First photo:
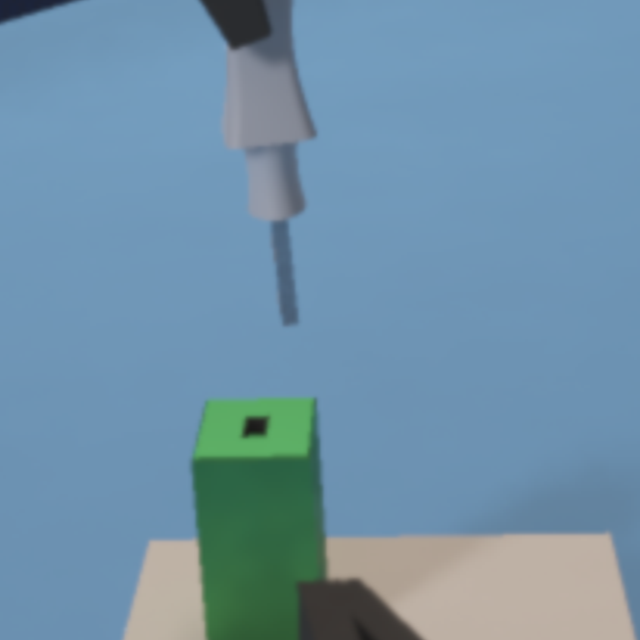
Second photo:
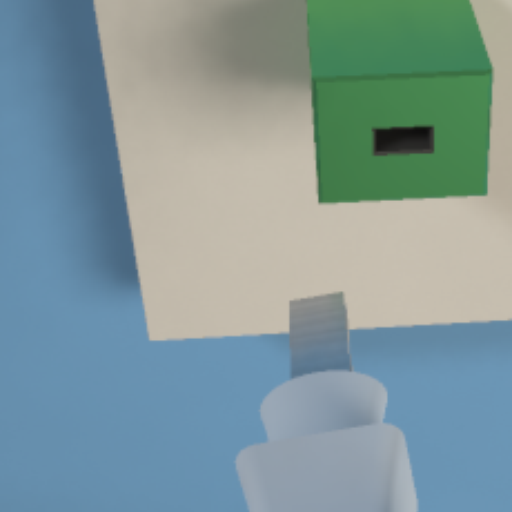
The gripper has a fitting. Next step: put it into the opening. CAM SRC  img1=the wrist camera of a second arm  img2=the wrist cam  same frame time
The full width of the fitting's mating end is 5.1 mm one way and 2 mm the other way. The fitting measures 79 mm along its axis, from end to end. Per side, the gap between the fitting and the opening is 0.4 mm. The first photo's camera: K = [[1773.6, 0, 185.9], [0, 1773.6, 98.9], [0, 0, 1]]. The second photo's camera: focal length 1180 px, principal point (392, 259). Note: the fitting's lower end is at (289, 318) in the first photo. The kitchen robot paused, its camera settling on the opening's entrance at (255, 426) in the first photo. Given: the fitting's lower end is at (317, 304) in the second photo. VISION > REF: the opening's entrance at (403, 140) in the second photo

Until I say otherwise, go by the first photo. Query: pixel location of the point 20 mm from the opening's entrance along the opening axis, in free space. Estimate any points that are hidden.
(245, 281)

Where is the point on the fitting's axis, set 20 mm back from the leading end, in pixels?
(271, 160)

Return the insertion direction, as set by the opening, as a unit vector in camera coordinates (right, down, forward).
[0.08, 0.97, 0.25]

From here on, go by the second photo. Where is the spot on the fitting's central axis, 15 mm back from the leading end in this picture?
(324, 410)

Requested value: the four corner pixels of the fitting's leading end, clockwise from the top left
(288, 300), (343, 291), (346, 308), (292, 317)

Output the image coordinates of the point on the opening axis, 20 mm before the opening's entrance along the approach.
(424, 253)

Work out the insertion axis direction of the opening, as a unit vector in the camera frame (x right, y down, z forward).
[-0.09, -0.58, 0.81]

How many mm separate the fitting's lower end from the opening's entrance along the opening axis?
18.7 mm

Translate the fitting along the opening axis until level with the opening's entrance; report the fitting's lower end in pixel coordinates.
(311, 195)

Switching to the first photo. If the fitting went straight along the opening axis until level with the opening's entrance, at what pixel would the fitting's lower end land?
(298, 459)

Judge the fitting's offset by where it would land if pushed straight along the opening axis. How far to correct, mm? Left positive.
5.2 mm

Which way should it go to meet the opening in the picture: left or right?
Left

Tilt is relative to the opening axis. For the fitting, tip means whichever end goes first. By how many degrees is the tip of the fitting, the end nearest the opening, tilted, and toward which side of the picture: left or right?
2° to the right

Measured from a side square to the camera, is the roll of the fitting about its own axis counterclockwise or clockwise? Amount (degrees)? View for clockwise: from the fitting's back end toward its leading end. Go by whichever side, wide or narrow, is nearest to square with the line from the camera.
Hard to tell from this view: probably between 27° clockwise and 8° counterclockwise. I'd look again from closer, or from another side.

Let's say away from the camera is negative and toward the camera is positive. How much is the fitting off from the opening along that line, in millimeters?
+10.2 mm

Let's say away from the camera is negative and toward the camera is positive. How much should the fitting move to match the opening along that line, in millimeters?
-10.2 mm

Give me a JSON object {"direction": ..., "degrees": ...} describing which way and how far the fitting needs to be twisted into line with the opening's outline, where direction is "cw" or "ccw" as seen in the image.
{"direction": "cw", "degrees": 8}

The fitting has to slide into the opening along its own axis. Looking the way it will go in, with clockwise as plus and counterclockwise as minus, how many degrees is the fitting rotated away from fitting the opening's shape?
-8°

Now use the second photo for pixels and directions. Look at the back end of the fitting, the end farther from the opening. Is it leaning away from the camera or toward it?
Toward it

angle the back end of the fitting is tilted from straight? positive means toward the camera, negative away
+2°

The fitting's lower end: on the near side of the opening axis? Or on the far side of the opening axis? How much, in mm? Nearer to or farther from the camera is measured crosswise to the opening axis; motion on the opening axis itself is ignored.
5.3 mm to the far side

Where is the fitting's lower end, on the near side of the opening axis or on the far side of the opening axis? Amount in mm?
5.3 mm to the far side
